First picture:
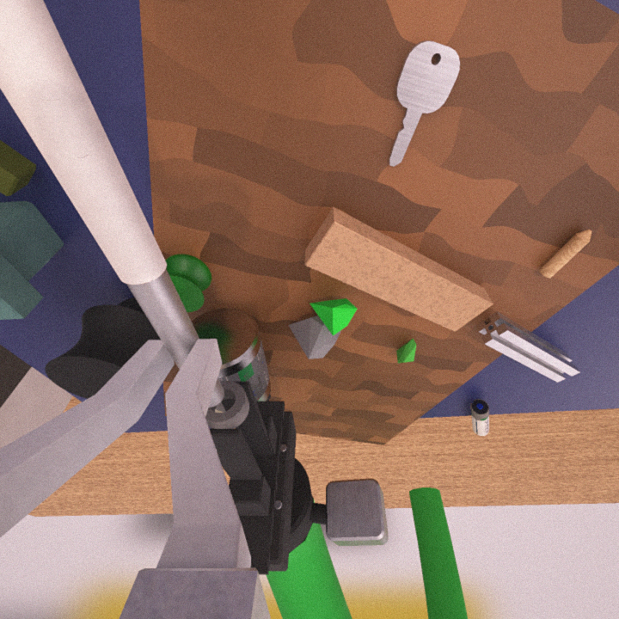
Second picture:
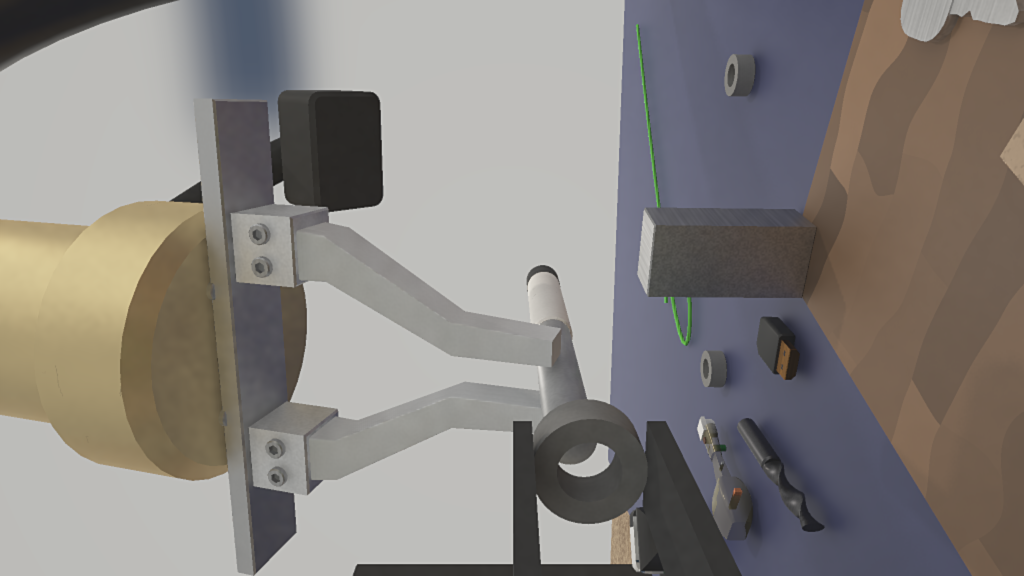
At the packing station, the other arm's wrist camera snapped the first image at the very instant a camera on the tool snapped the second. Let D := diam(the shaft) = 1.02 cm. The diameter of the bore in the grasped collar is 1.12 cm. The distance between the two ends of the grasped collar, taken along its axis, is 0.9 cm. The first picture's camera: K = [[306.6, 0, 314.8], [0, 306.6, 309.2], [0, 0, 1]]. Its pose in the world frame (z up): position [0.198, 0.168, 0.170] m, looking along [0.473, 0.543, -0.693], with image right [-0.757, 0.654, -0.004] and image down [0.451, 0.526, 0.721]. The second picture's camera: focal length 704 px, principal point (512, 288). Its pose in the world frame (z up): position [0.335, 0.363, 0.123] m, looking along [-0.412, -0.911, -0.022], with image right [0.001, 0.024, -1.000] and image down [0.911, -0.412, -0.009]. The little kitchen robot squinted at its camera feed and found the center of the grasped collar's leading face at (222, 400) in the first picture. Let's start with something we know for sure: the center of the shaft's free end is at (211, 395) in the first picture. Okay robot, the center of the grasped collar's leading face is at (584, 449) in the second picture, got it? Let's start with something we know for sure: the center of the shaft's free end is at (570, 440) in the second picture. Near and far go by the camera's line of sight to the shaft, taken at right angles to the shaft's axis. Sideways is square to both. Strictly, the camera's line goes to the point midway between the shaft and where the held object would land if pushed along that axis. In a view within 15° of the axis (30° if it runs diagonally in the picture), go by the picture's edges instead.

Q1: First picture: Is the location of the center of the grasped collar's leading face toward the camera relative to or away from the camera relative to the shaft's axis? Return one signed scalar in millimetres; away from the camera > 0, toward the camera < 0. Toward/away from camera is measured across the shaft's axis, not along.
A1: 0

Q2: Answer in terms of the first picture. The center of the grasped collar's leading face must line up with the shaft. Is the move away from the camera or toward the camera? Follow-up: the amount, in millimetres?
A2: 0 mm

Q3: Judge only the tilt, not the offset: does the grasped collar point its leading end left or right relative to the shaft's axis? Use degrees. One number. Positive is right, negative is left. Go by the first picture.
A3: 0

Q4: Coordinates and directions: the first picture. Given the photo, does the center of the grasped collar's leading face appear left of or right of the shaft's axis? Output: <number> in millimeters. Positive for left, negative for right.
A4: -3
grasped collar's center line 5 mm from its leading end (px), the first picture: (225, 406)
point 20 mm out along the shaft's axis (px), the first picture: (224, 418)
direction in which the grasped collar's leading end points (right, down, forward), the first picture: [-0.04, -0.71, -0.71]
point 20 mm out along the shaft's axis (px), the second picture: (580, 496)
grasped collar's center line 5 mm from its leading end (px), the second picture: (587, 462)
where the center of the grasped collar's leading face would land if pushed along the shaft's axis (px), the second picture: (580, 431)
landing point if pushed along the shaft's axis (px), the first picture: (217, 391)
